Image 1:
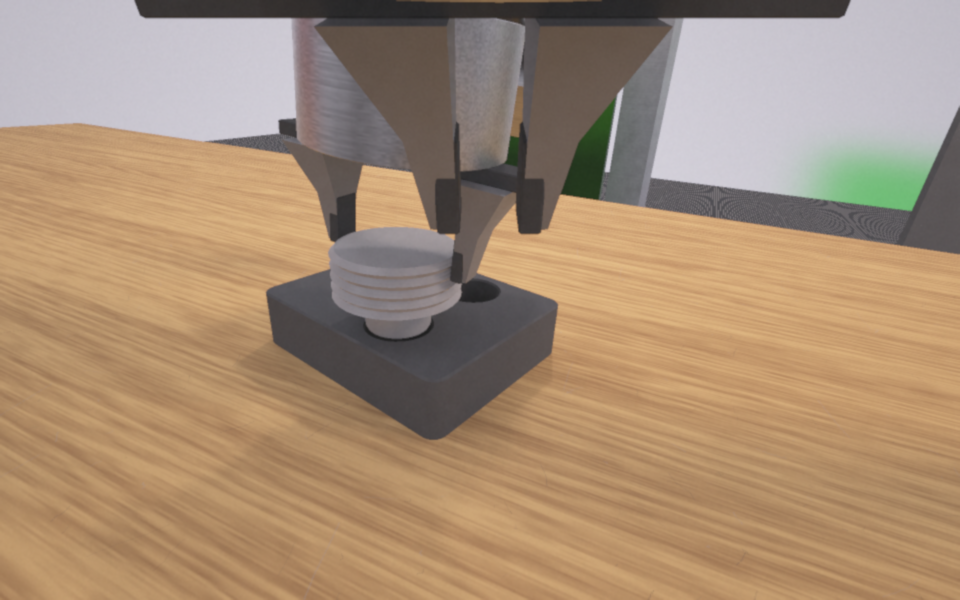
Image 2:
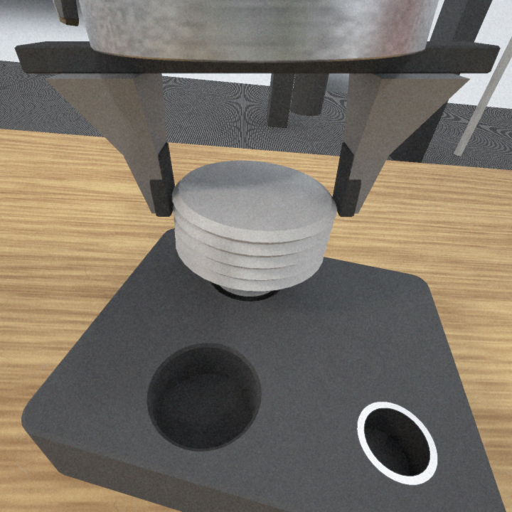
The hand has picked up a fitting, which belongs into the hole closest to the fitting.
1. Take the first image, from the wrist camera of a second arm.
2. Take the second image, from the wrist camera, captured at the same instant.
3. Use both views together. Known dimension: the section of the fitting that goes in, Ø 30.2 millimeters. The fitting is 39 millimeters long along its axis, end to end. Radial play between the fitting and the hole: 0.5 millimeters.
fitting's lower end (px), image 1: (398,322)
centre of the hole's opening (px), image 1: (398,323)
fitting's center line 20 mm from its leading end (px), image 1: (397,284)
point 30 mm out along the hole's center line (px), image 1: (397,264)
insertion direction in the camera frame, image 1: [-0.05, 0.90, 0.43]
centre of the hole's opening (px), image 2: (246,273)
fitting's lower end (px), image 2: (247,272)
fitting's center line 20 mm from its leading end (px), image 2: (251,233)
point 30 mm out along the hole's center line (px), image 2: (253,212)
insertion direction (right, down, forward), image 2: [-0.09, 0.78, 0.62]
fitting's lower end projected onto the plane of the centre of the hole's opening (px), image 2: (247,273)
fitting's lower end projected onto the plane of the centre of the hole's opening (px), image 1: (398,323)
